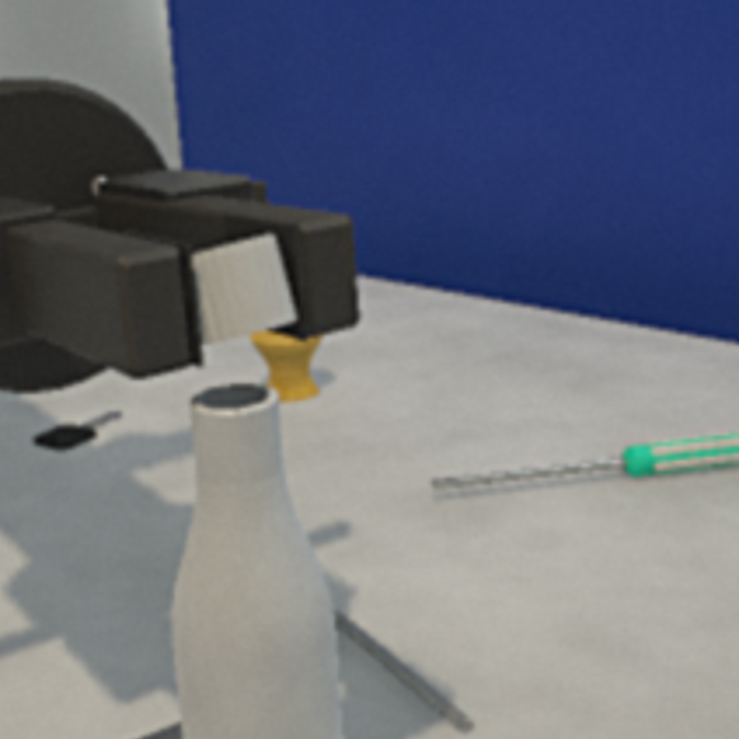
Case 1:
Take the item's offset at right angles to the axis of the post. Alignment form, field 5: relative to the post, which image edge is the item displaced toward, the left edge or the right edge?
Right edge
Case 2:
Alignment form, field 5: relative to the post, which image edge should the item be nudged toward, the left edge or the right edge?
Left edge
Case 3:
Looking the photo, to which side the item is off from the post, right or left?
Right
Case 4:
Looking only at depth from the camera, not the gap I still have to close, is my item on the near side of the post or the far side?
It's on the far side.
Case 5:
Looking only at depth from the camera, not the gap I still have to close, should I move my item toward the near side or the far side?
Toward the near side.
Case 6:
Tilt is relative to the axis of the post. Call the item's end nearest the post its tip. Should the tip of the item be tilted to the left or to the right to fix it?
The tip should be tilted to the left.
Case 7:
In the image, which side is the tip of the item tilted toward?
Right
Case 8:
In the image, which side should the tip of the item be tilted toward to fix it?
Left
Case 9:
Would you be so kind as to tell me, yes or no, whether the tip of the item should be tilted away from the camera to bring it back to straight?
Yes
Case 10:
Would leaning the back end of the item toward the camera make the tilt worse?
No
